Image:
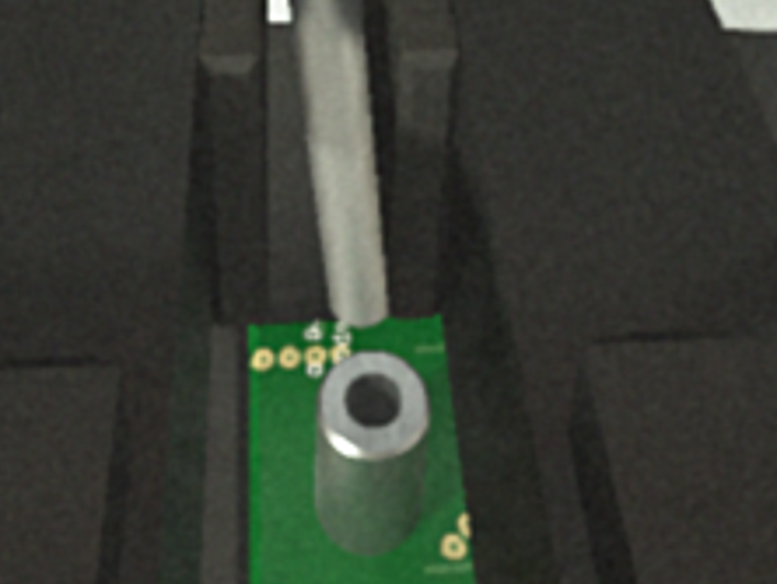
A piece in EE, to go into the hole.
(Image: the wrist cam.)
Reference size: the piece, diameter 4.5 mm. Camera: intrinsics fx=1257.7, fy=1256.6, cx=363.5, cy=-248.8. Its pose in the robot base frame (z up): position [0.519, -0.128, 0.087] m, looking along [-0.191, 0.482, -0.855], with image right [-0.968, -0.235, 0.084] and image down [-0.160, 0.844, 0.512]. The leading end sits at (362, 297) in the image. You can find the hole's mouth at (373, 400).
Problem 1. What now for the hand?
Tilt the piece's rear end 6° right, pivoting on its leading end. Move the piece 1.2 mm right and 3.0 mm farther from the camera. Then push it straight in.
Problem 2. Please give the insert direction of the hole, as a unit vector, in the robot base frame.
[-0.21, 0.98, 0.00]
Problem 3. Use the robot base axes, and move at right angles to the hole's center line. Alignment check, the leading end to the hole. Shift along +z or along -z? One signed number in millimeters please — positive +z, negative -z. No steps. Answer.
-2.8
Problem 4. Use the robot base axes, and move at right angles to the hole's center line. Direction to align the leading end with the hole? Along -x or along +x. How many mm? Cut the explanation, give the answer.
-x, 1.5 mm
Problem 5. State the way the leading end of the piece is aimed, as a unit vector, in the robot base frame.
[-0.31, 0.95, 0.00]
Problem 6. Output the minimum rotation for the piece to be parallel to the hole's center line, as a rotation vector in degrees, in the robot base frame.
[0, 0, -6]
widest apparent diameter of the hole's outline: 59 px
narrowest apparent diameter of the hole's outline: 56 px
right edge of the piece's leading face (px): (393, 297)
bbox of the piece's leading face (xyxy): [330, 269, 393, 326]
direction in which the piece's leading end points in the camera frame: [0.08, 0.85, 0.52]
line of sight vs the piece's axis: 35°
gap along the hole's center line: 16.9 mm
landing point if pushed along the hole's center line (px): (356, 436)
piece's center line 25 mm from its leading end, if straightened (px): (372, 33)
